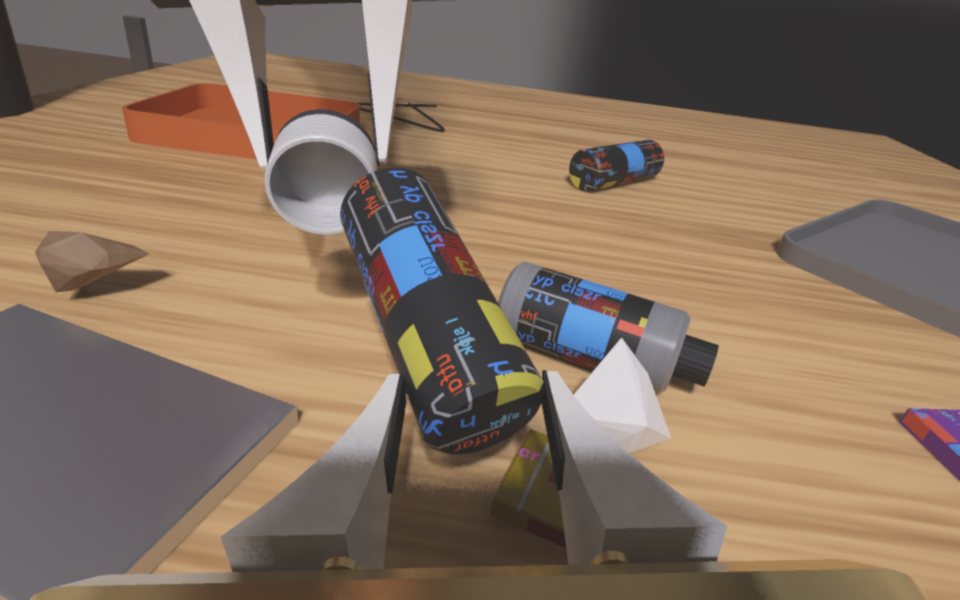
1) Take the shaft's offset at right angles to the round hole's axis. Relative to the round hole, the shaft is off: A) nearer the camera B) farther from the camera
B

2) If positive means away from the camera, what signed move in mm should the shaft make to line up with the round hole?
-1 mm

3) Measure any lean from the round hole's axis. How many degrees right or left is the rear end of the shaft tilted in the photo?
15.7° right.

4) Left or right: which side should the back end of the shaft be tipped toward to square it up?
Left

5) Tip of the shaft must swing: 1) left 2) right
2

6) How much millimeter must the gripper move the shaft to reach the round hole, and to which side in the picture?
20 mm to the left

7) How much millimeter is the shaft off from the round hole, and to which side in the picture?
20 mm to the right

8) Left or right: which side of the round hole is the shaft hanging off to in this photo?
right

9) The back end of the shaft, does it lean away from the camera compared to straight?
Yes
